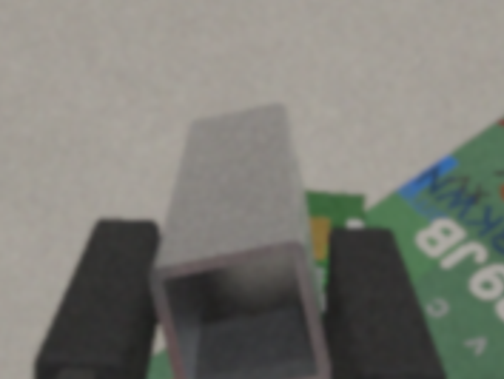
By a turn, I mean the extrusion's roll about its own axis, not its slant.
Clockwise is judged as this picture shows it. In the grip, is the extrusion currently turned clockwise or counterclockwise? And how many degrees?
Counterclockwise, 14.0 degrees
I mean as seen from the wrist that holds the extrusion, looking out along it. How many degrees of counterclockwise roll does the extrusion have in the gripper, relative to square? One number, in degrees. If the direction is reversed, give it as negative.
14.0
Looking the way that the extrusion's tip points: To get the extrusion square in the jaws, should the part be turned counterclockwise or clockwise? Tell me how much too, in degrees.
Clockwise, 14.0 degrees
